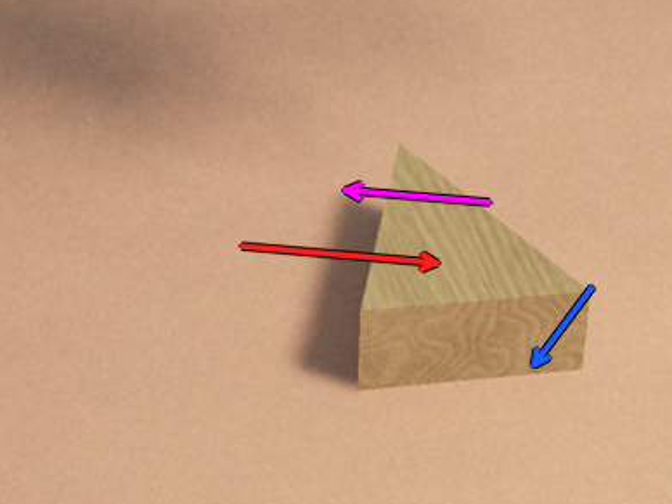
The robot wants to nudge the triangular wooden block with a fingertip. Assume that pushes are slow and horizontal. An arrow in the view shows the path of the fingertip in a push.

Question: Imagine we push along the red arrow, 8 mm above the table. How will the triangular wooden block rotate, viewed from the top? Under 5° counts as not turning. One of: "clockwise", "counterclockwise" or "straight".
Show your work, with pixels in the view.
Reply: The push goes from [242, 246] to [436, 263].
In the view, it goes mostly right.
The center of mass is at [446, 280]. Projected to the push's height, it's at [445, 295].
The push's line passes above the center of mass.
Pushing right, above the center of mass, turns it clockwise.
Answer: clockwise
